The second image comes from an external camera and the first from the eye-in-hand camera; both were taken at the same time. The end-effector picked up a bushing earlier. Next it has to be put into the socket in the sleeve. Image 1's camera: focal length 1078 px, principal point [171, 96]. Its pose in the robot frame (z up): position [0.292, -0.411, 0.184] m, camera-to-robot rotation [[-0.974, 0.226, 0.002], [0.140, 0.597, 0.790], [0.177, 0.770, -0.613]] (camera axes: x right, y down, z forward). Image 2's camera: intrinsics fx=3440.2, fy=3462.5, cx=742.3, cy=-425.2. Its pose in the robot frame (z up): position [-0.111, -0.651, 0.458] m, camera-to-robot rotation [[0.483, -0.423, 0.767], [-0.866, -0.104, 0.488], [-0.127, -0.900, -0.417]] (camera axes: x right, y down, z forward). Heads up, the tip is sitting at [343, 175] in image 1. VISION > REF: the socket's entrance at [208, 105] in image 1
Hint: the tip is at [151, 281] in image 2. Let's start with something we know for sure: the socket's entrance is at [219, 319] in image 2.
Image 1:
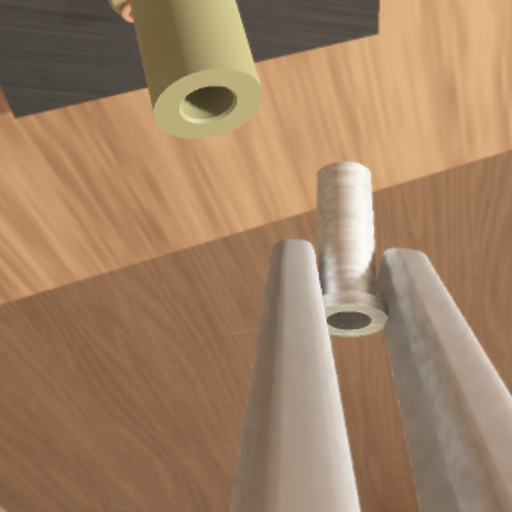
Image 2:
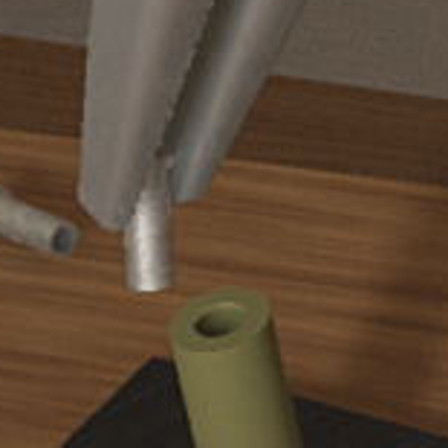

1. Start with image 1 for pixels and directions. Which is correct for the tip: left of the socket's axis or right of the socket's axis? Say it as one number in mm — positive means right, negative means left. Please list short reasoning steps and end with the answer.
Tip at [343, 175], socket at [208, 105]
Gap along the axis ≈ 22.8 mm
Pushed straight in, it lands at [307, 69]
Its miss has a component of 105.4 px right
Scale that way ≈ 5.68 px/mm
Offset = 105.4 / 5.68 = 18.6 mm
So: 18.6
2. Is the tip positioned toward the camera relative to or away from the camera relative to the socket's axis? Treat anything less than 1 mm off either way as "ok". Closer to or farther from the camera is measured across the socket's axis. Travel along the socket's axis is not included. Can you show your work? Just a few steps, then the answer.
Image 1: tip at [343, 175], socket at [208, 105]
Image 2: tip at [151, 281], socket at [219, 319]
Let g be the gap along the axis, d the offset away from image 1's camera, and s the offset to the right in image 1
s ≈ 18.6 mm
In image 1 it looks 16.5 mm out along the axis: 0.8 g + 0.6 d - 0.04 s = 16.5
In image 2 it looks -10.4 mm across the axis (right is positive): -0.77 d - 0.63 s = -10.4
Solving: g = 22.8 mm, d = -1.7 mm
So: toward
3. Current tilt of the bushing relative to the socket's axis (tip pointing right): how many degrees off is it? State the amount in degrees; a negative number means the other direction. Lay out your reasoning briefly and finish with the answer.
Tip at [343, 175]
20 mm back along its center line: [347, 289]
If it were straight, that would be at [379, 283]
The difference has a component of 32.2 px left
At about 6.65 px/mm, that's 32.2 / 6.65 = 4.8 mm
Its tail end leans asin(4.8 / 20) = 14° that way, so its tip points right
So: 14
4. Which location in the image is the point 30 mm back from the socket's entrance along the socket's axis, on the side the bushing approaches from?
[245, 250]
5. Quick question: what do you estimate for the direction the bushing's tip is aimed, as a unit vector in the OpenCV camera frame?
[0.06, -0.82, 0.57]
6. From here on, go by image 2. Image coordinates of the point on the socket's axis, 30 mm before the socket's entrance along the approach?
[189, 189]
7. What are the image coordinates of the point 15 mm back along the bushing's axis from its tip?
[146, 204]
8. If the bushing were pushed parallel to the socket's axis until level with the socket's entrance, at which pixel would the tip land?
[175, 381]
